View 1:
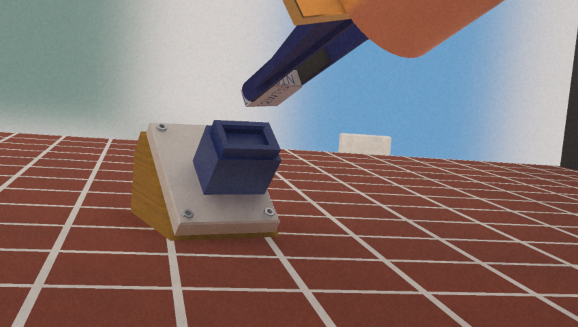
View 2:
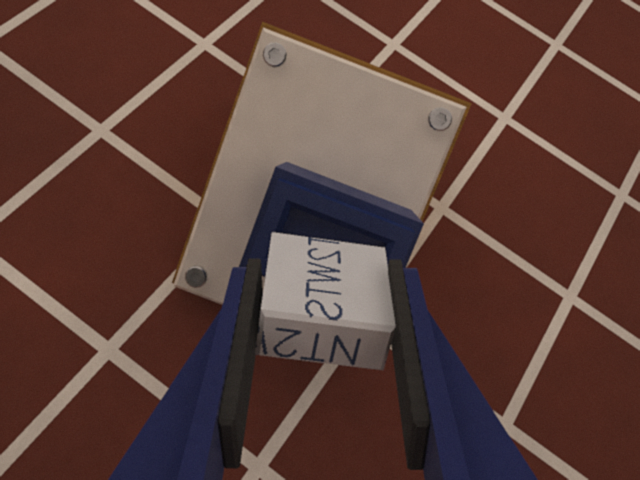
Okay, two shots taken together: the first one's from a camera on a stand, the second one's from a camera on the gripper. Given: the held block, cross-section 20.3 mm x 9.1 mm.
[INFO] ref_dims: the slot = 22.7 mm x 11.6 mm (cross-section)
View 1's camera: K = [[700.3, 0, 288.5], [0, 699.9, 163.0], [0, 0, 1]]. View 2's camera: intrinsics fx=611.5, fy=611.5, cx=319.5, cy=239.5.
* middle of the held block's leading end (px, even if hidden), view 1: (258, 98)
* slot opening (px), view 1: (247, 134)
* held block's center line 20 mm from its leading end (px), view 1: (281, 80)
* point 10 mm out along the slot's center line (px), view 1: (253, 120)
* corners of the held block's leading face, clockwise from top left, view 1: (241, 92), (270, 91), (275, 105), (245, 106)
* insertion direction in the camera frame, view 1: [-0.35, 0.69, 0.63]
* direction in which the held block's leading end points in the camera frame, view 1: [-0.59, 0.37, 0.72]
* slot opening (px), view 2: (329, 250)
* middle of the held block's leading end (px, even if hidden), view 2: (324, 258)
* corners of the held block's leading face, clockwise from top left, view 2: (275, 234), (379, 248), (371, 282), (270, 269)
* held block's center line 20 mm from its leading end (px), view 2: (324, 331)
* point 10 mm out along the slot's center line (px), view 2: (328, 259)
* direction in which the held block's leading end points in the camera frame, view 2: [0.01, -0.54, 0.84]
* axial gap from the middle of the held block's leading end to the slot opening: 22.7 mm
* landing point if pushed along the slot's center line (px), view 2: (328, 238)
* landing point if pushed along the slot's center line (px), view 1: (244, 131)

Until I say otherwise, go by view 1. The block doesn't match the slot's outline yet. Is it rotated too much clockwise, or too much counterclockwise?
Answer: It's rotated too much counterclockwise.

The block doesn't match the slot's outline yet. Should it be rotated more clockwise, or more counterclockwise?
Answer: It should be rotated more clockwise.

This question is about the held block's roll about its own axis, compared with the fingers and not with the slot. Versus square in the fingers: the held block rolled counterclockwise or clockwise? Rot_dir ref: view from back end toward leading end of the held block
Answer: clockwise

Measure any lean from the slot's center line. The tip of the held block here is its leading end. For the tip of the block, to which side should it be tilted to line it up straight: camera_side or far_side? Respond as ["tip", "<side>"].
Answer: ["tip", "camera_side"]

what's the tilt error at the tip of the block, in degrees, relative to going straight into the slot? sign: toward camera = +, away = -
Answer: -13°

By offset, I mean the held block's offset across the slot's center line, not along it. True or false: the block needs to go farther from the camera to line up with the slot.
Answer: False

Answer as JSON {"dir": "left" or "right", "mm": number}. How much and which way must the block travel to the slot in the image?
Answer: {"dir": "right", "mm": 2.4}

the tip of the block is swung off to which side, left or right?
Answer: left

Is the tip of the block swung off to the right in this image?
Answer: No.
